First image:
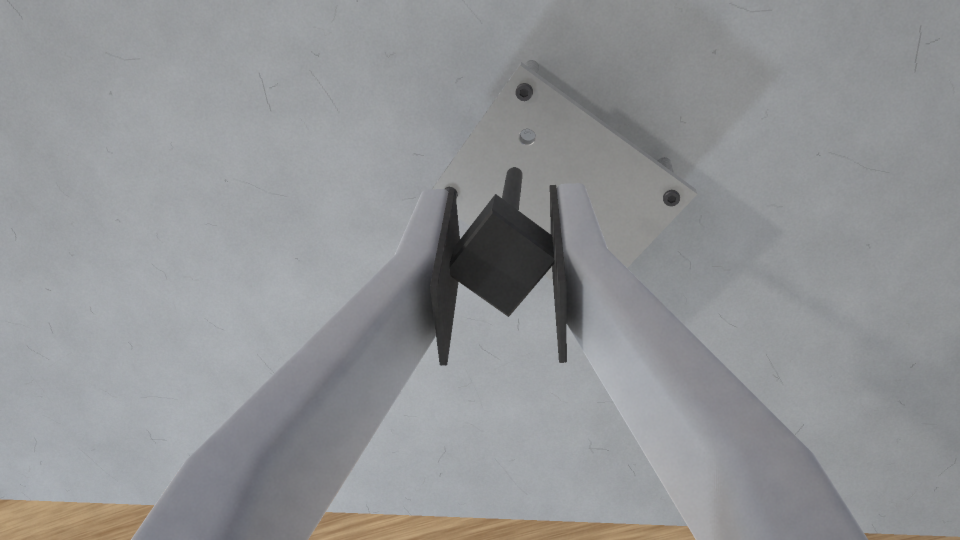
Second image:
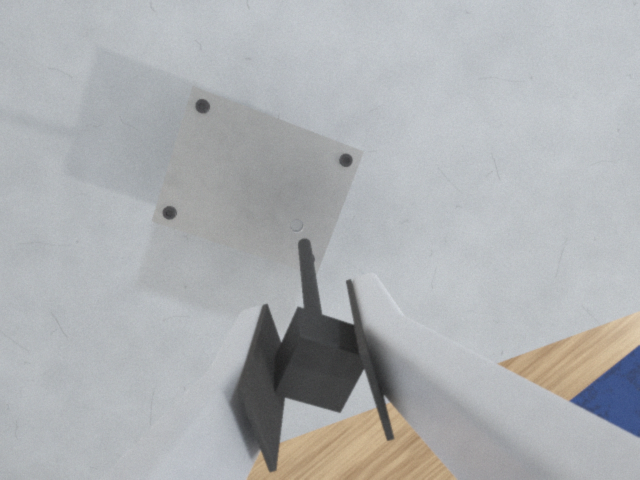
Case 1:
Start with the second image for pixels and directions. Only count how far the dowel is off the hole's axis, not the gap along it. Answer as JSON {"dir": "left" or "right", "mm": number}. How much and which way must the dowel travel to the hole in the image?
{"dir": "left", "mm": 0.9}
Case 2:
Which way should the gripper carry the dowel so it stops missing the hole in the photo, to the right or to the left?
It should carry it to the left.
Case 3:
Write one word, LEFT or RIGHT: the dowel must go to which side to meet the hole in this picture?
LEFT
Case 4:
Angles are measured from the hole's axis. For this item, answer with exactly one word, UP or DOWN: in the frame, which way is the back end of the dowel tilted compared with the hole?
DOWN
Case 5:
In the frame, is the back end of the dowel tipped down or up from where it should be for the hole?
down
